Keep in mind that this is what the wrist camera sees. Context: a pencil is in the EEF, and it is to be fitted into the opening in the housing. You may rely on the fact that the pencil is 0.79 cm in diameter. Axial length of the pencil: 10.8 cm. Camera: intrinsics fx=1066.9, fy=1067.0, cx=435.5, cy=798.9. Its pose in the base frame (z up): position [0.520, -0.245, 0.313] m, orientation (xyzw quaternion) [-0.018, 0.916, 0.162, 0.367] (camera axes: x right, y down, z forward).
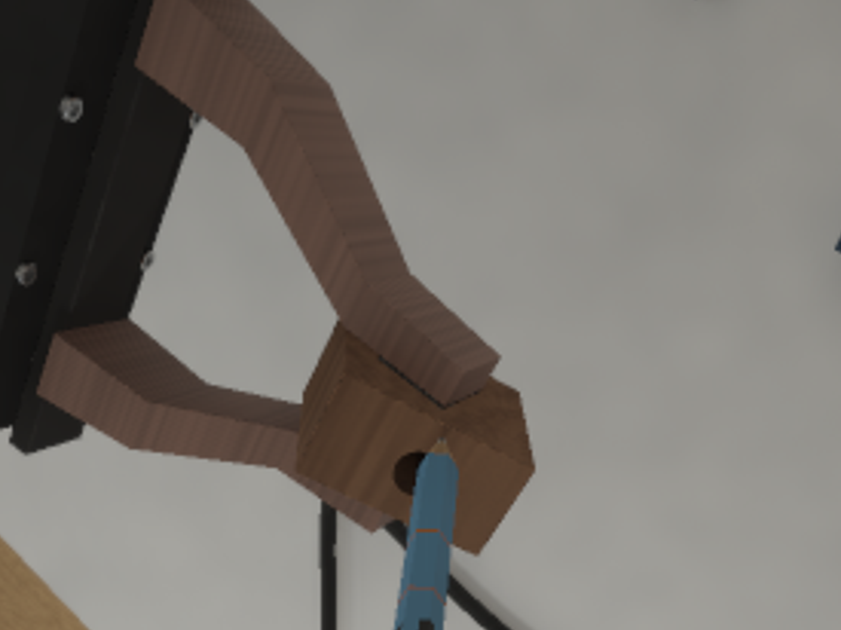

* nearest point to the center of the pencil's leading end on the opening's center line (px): (417, 474)
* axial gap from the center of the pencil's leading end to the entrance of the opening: 0 mm
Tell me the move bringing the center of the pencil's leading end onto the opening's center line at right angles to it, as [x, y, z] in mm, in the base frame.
[6.3, 6.4, 1.3]
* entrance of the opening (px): (417, 474)
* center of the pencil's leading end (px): (442, 439)
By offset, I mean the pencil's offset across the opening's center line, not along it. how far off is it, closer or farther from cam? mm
closer, 7 mm
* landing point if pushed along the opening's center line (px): (442, 438)
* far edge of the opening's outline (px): (419, 496)
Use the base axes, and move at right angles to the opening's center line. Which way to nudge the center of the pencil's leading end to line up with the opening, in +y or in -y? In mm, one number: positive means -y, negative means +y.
-6
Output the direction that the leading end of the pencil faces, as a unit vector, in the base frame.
[0.52, -0.47, -0.71]
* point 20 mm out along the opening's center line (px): (420, 527)
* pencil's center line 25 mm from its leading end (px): (433, 506)
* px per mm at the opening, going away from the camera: 4.5
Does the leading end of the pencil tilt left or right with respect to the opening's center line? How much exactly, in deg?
6 degrees right
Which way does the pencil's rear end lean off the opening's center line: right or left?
left
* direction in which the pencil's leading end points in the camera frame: [0.07, -0.72, 0.69]
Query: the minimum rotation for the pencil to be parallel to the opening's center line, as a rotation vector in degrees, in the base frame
[-2, -5, 2]
